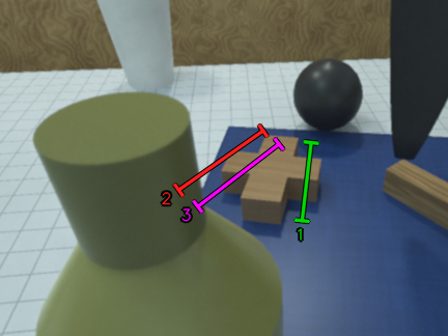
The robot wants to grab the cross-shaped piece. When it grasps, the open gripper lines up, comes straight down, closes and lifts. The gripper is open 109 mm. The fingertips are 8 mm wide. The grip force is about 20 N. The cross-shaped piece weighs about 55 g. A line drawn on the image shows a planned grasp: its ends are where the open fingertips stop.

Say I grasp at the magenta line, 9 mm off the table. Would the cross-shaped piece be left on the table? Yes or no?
No
